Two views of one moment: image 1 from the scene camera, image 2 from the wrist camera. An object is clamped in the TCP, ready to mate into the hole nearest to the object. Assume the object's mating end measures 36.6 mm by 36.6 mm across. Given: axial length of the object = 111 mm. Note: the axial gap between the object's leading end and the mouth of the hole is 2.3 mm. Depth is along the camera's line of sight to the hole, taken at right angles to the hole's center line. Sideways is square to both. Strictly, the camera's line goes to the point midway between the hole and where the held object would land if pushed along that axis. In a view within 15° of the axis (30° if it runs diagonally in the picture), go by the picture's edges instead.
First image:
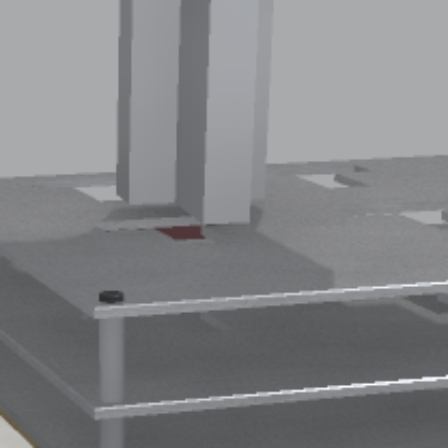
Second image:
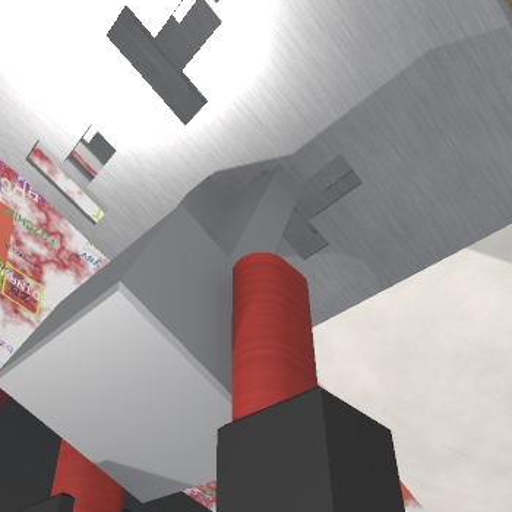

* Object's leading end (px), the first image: (204, 206)
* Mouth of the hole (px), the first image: (185, 230)
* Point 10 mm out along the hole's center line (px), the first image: (185, 190)
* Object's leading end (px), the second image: (252, 205)
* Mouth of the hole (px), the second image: (310, 199)
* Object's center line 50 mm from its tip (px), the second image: (213, 274)
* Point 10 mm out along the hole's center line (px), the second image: (304, 212)
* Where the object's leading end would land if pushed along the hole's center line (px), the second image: (254, 202)
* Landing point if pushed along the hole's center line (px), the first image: (204, 215)

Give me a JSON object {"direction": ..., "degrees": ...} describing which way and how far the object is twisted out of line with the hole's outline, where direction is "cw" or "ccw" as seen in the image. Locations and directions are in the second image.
{"direction": "cw", "degrees": 3}

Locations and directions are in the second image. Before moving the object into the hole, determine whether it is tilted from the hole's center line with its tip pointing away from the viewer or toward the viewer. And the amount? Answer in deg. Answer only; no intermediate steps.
Away, 3 deg

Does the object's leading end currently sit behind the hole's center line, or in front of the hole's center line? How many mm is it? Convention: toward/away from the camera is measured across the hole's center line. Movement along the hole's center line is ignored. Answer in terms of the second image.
Behind, 12.2 mm

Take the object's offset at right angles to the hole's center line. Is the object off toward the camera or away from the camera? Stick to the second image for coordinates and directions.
away from the camera

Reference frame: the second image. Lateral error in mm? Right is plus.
-17.7 mm

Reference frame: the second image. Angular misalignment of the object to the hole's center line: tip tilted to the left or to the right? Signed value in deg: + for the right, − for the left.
-1

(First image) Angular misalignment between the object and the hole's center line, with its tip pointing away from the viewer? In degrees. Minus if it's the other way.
+3

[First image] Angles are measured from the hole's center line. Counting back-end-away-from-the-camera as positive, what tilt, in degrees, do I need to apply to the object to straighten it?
3 degrees
